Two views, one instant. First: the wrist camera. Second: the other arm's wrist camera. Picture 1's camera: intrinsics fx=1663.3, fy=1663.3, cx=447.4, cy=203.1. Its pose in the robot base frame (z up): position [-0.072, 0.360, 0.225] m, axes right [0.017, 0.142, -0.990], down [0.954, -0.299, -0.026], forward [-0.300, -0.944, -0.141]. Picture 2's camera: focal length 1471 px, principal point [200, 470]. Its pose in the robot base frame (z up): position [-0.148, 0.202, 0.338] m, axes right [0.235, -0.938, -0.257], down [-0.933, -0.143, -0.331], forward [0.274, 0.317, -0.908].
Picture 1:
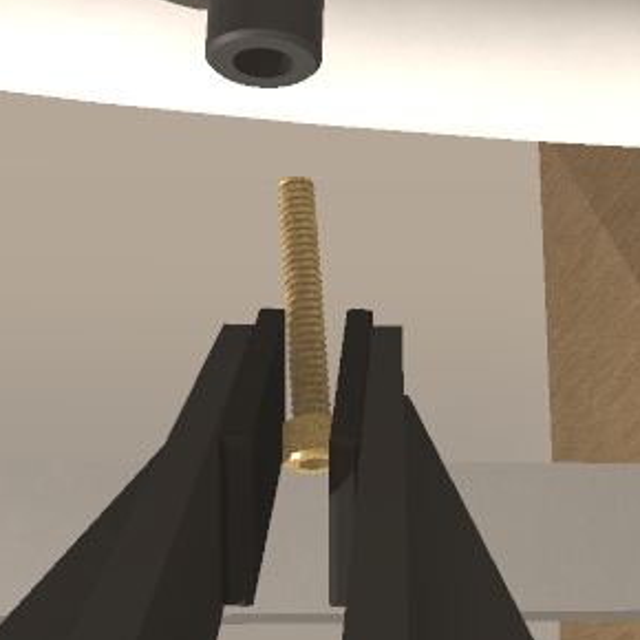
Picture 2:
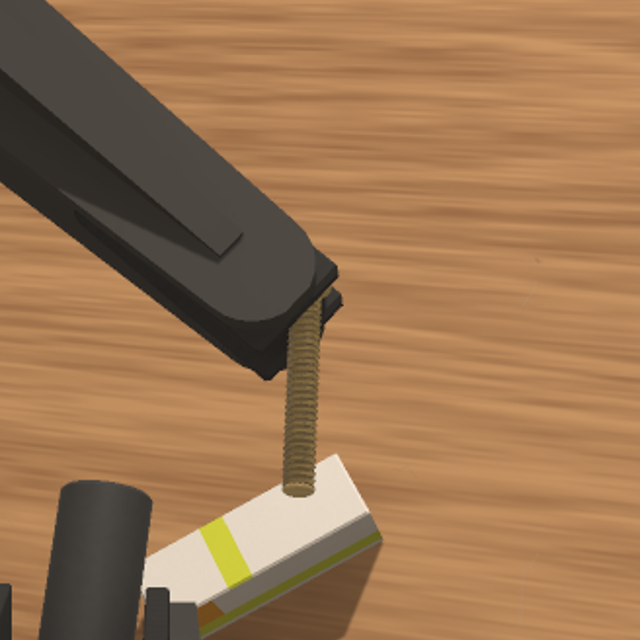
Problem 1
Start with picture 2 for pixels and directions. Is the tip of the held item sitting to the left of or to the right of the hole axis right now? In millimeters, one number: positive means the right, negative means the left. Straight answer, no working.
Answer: 17
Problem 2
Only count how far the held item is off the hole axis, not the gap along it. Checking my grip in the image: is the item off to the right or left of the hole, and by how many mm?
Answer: Right, 17 mm
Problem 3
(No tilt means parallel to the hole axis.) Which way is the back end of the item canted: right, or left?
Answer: It's canted left.
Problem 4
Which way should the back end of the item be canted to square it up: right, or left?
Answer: It should be canted right.
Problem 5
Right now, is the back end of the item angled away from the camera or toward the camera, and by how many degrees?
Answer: Away from the camera, 7 degrees
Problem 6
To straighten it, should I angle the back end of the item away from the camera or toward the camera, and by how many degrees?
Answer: Toward the camera, 7 degrees
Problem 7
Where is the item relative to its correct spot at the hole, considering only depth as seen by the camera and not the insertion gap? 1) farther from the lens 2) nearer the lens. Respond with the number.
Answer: 2
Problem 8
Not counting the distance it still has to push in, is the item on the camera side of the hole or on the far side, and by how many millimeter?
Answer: On the camera side, 2 mm.
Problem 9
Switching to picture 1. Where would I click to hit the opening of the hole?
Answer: [263, 63]
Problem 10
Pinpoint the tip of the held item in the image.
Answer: [295, 184]
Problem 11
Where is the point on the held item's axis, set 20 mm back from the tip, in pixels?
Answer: [312, 421]
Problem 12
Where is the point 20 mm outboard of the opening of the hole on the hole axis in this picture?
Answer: [248, 331]
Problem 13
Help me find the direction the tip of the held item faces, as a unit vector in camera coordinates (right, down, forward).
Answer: [-0.10, -0.88, 0.47]
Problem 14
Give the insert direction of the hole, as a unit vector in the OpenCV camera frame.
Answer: [0.00, -0.91, 0.41]
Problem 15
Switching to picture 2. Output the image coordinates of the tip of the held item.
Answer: [298, 492]
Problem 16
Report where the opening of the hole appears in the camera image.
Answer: [107, 492]
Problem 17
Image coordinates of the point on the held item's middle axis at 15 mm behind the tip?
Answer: [304, 339]
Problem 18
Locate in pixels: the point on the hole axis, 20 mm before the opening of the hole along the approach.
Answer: [136, 283]
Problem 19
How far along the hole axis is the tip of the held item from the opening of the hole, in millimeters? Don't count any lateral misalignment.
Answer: 2 mm
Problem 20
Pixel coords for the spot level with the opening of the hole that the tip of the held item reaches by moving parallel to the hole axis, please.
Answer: [296, 510]
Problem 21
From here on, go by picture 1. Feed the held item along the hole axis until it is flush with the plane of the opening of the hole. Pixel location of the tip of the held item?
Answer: [296, 165]
